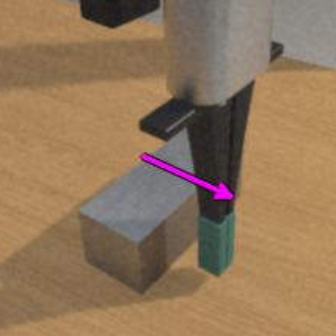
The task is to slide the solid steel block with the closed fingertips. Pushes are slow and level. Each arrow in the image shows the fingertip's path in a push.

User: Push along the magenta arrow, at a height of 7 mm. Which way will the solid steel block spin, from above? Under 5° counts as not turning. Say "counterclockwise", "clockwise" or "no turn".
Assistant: clockwise

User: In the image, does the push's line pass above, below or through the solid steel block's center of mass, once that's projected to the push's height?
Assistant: Above it

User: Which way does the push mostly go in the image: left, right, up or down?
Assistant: right

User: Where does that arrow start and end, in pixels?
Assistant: From (143, 156) to (230, 196)
